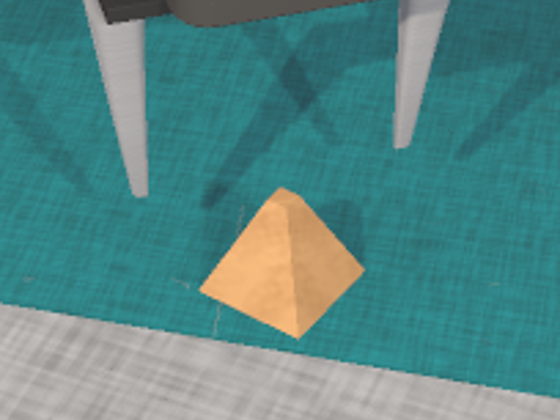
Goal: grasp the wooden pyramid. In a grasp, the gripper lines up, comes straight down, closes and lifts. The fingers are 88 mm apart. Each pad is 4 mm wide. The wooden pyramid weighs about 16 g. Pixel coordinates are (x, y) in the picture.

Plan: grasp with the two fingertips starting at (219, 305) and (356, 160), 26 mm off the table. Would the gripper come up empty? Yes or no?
No
